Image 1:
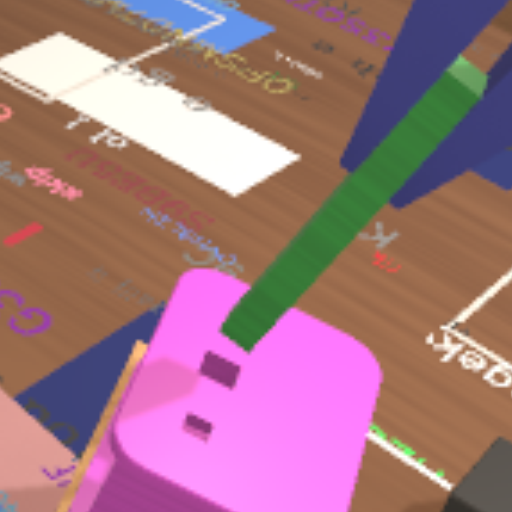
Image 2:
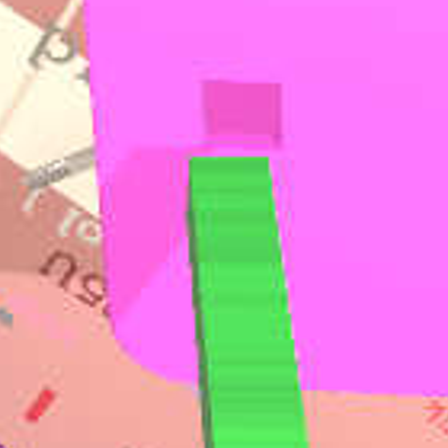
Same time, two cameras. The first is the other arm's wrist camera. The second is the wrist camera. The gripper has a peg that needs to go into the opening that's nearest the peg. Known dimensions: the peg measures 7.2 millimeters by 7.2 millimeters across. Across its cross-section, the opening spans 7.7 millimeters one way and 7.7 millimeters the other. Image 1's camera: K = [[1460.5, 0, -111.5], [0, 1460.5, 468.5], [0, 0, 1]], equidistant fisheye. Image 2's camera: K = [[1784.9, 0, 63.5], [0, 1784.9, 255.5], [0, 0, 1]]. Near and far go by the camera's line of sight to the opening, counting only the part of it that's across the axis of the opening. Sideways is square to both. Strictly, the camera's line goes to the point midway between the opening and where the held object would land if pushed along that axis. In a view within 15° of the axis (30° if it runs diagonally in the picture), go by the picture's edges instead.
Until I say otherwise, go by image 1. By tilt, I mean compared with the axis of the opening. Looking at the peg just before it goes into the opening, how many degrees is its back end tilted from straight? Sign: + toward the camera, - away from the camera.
+5°

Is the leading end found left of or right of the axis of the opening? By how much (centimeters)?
0.03 cm left

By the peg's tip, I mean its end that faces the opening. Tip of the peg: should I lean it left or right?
Right.
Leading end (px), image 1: (239, 331)
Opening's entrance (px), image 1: (220, 369)
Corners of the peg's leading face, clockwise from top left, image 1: (230, 309), (260, 331), (248, 353), (218, 331)
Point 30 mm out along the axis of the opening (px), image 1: (280, 258)
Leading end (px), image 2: (226, 188)
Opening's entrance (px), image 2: (242, 115)
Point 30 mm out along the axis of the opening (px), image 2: (208, 307)
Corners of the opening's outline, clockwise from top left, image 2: (200, 80), (282, 81), (282, 150), (203, 148)
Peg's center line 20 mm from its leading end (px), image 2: (243, 341)
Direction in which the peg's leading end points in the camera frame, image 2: [0.00, -0.66, 0.75]
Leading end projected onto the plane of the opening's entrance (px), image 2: (238, 122)
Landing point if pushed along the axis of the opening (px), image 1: (217, 371)

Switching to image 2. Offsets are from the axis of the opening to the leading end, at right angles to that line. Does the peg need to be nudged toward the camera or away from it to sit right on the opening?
Toward it

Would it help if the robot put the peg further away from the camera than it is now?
No
